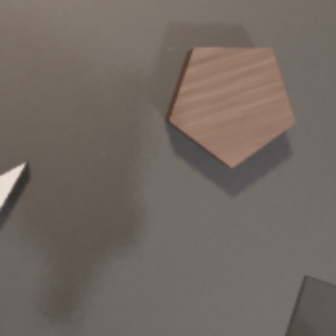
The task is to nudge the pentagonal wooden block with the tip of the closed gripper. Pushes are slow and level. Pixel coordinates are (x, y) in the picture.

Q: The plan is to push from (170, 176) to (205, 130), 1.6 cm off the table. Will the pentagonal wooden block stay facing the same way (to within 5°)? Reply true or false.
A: true
